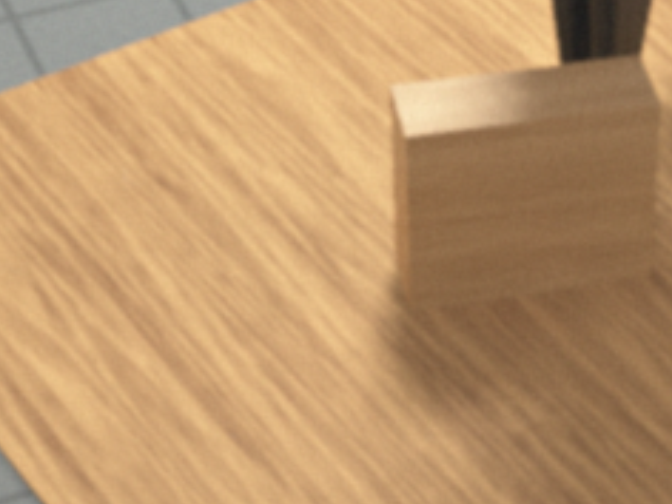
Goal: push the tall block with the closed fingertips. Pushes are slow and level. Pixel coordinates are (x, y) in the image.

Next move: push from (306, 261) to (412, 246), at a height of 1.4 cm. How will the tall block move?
It slides along with almost no turn.
